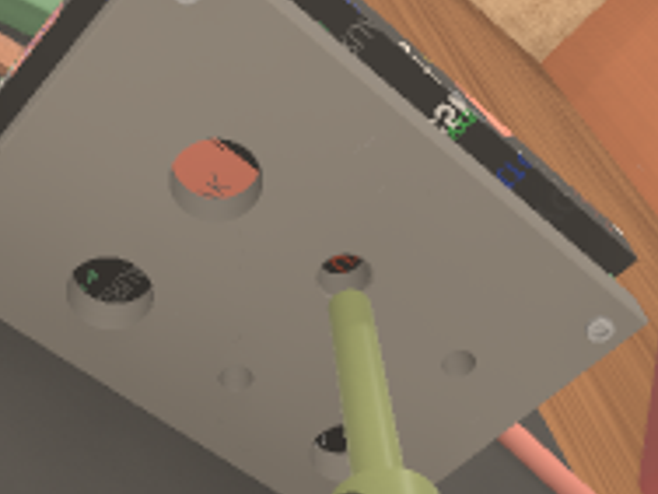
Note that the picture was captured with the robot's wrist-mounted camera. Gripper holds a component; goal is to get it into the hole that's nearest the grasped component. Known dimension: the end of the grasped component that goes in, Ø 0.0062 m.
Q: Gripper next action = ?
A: It's lined up and straight, so push it straight in.
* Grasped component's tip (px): [349, 307]
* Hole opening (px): [344, 278]
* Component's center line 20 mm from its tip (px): [364, 397]
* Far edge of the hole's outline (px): [348, 299]
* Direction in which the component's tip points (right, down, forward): [0.00, -0.56, 0.83]
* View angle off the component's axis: 35°
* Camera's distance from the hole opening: 15.6 cm
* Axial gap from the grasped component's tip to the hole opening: 7.7 mm
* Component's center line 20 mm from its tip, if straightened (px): [364, 397]
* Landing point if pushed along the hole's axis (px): [344, 278]
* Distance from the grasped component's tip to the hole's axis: 0.0 mm
